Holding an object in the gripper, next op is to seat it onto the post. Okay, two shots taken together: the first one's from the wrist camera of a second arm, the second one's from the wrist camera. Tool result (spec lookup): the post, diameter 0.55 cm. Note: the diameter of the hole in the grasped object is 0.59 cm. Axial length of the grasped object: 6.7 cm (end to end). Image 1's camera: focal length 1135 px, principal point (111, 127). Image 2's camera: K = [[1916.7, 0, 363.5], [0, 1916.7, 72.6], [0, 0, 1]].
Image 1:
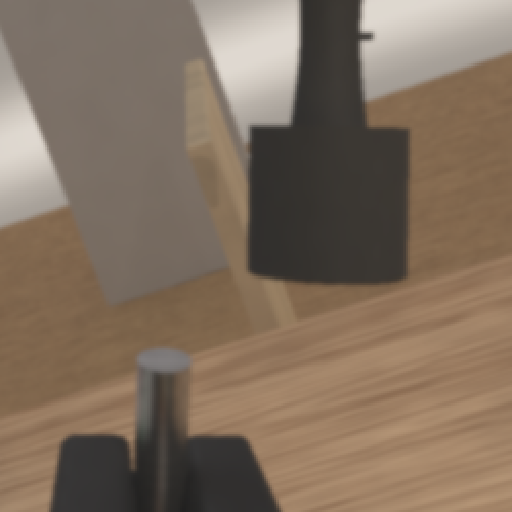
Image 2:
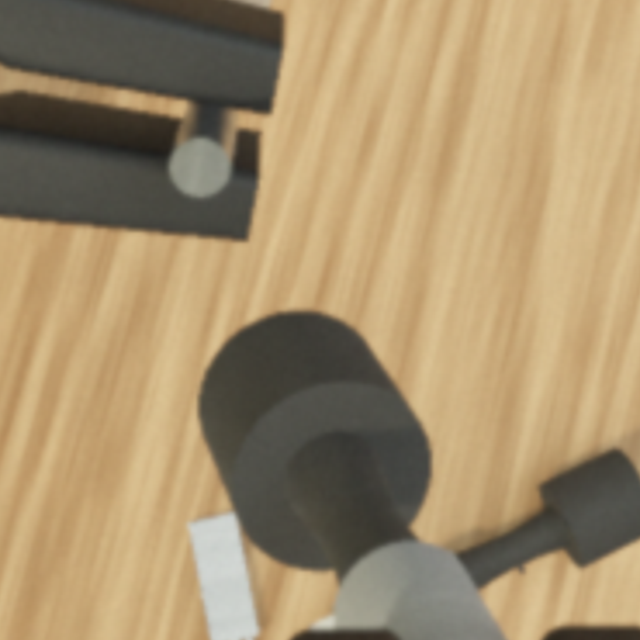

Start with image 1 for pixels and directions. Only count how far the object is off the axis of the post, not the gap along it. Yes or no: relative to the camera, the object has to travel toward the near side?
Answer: Yes
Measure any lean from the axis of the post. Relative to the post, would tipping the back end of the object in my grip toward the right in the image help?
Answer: Yes
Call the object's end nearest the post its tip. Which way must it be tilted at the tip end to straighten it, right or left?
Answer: left
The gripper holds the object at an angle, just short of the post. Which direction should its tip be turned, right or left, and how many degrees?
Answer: Left, 2 degrees
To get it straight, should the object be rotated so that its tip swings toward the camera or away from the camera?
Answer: Away from the camera
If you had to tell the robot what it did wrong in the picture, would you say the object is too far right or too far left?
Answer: I'd say it's too far right.
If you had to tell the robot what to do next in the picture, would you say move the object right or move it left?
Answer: I'd say move it left.
